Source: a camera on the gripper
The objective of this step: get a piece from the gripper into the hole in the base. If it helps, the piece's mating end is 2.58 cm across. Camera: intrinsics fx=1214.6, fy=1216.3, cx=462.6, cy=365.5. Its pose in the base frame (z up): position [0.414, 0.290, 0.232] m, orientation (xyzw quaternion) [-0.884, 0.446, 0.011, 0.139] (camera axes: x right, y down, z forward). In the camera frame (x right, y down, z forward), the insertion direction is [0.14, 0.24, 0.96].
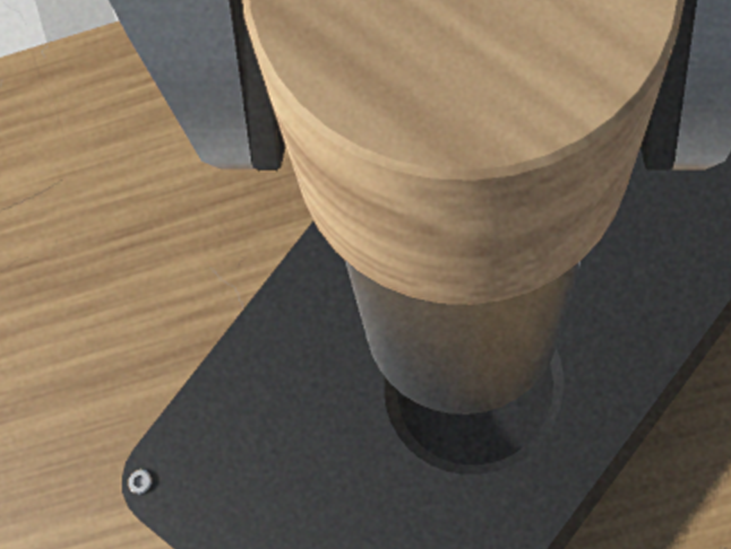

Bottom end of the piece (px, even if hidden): [463, 322]
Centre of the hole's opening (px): [472, 384]
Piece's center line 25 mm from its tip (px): [463, 259]
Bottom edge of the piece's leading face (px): [463, 402]
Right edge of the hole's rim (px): [552, 381]
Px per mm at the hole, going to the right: 5.6
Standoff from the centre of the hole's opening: 54.9 mm
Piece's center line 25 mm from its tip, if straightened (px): [431, 263]
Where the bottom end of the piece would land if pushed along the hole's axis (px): [507, 406]

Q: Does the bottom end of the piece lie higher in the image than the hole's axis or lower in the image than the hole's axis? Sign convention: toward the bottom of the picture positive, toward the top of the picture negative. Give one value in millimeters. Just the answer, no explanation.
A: 4.3

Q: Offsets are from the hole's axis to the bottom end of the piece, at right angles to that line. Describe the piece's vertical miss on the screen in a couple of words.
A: Too far down

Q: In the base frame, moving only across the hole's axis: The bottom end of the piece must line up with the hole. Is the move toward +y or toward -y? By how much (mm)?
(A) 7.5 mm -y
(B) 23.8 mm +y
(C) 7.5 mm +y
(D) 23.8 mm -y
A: C

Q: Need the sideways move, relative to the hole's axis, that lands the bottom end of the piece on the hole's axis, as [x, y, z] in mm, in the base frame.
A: [-0.4, 7.5, 0.0]

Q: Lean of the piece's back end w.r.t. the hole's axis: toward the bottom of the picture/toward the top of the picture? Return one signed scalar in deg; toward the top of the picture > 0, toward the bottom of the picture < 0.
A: 1

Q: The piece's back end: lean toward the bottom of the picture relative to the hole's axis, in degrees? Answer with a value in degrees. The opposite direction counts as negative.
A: -1

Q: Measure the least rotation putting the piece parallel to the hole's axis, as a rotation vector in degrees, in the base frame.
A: [-6, -6, 0]

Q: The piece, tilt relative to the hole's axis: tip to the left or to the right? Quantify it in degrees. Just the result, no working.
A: Left, 8°

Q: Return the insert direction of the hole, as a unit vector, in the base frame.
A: [0.00, 0.00, -1.00]

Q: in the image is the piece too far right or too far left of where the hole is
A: too far right
